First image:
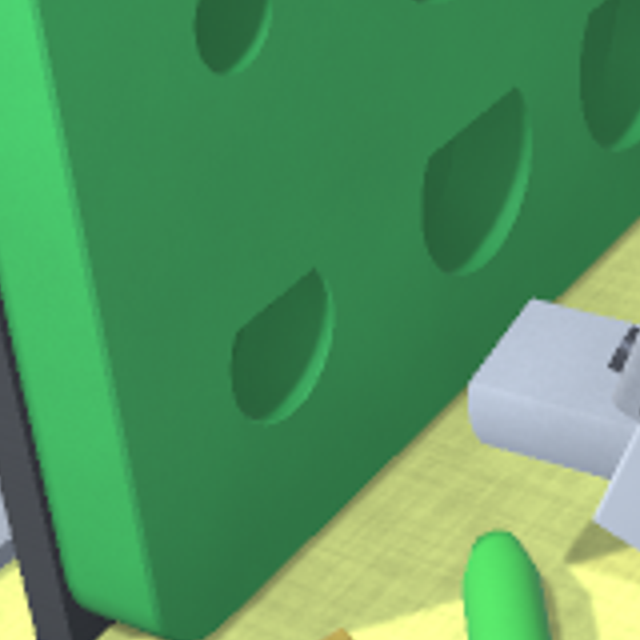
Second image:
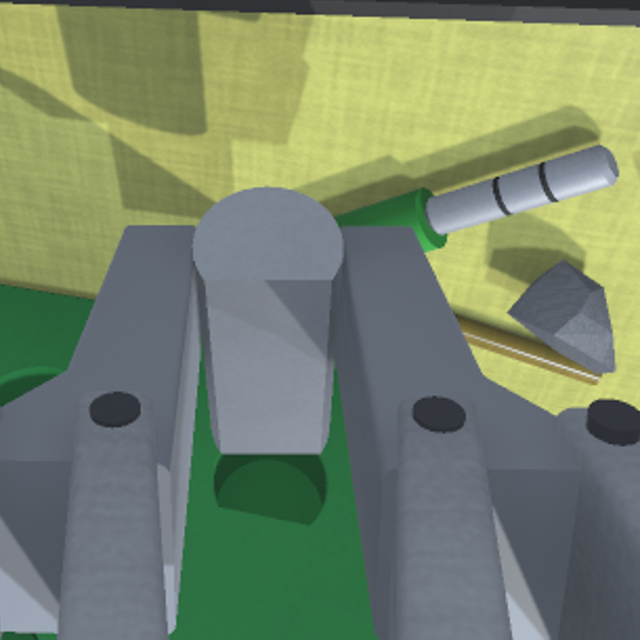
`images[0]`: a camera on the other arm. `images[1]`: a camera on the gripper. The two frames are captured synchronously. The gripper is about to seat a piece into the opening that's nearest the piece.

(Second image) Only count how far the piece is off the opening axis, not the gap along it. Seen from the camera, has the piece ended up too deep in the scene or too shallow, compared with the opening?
Too shallow
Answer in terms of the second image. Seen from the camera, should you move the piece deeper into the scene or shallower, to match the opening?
Deeper
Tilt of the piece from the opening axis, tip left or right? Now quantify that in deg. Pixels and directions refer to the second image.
1 deg right
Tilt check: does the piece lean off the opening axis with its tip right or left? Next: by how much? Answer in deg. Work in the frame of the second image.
1 deg right
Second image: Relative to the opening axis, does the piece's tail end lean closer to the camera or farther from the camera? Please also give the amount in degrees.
1 deg closer
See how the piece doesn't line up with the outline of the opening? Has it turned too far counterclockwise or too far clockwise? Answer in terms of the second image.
counterclockwise
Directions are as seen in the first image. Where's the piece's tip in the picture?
(508, 371)
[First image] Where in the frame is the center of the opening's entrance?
(283, 343)
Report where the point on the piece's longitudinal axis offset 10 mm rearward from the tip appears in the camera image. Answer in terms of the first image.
(582, 390)
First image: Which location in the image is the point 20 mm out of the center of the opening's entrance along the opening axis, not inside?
(414, 383)
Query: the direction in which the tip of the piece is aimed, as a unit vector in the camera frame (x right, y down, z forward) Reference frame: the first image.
[-0.87, -0.20, 0.45]
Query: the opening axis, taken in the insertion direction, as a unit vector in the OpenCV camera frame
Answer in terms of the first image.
[-0.86, -0.22, 0.45]
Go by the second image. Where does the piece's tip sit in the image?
(270, 421)
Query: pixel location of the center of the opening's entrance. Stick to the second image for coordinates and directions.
(270, 480)
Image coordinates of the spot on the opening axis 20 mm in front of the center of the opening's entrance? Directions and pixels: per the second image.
(271, 427)
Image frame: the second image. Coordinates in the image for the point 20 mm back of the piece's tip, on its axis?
(269, 353)
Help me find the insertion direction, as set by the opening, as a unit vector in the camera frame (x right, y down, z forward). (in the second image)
[0.04, 0.69, 0.72]
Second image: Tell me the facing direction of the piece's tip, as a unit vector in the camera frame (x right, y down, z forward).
[0.06, 0.68, 0.73]
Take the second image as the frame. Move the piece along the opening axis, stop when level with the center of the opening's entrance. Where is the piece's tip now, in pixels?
(267, 515)
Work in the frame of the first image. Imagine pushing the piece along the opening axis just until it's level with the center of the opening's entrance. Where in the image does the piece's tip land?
(274, 301)
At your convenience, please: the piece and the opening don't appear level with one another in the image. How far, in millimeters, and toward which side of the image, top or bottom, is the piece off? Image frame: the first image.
Toward the top, 5 mm
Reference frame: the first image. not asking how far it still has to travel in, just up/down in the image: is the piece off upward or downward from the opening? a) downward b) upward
b
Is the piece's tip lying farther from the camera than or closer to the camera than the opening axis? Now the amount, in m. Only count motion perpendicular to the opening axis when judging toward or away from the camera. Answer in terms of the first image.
0.005 m closer
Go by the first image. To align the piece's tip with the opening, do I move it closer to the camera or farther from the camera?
Farther
